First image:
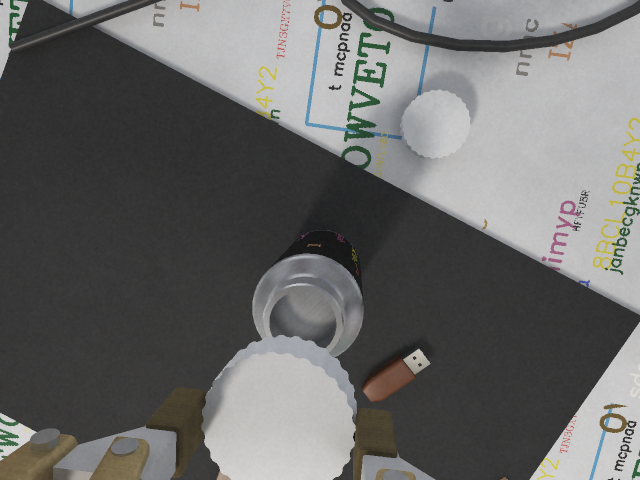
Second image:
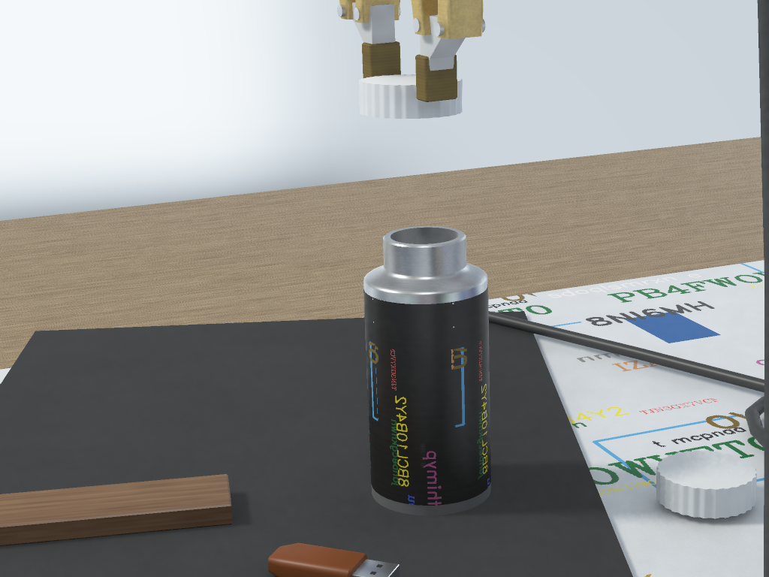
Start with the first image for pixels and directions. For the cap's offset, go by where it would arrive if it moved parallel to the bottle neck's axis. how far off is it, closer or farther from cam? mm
farther, 4 mm
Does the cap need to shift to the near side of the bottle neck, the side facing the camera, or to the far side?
near
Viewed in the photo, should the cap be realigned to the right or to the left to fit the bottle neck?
Left
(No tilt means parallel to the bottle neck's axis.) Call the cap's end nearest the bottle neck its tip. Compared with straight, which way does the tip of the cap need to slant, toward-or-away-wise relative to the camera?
Toward the camera
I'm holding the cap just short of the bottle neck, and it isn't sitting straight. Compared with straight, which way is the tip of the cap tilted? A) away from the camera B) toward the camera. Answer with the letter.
A
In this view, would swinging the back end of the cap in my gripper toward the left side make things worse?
Yes
